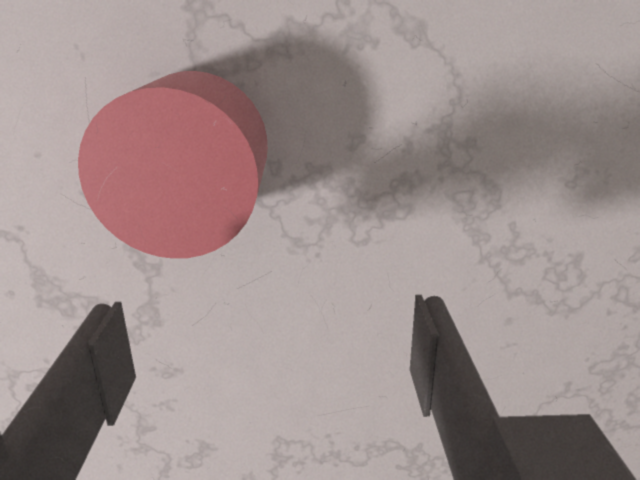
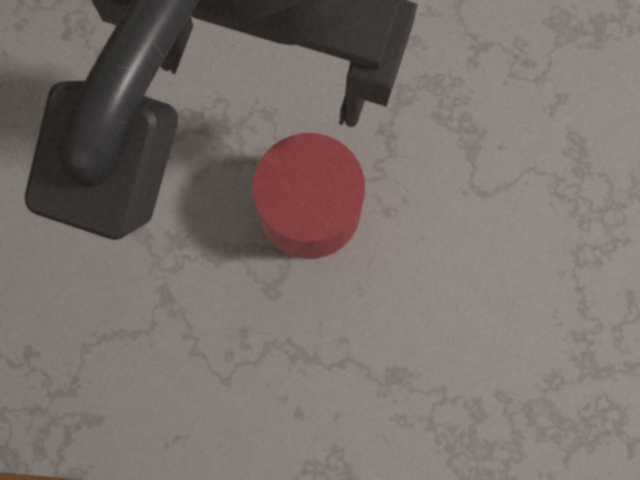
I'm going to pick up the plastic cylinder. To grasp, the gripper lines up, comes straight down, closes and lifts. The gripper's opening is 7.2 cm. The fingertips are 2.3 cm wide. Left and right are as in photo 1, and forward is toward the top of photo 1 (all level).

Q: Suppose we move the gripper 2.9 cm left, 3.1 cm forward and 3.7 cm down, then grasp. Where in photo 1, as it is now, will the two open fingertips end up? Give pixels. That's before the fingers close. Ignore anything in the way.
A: (54, 182) and (299, 177)

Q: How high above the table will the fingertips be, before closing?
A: 3.7 cm

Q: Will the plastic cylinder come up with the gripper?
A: Yes.

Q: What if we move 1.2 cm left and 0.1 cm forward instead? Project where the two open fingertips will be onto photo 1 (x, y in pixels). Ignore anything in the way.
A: (80, 336) and (364, 329)

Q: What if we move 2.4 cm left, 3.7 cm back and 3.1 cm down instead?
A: (102, 379) and (315, 373)

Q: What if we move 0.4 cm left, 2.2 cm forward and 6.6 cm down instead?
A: (166, 178) and (368, 174)

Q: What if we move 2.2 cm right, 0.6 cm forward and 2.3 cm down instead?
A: (226, 275) and (472, 270)
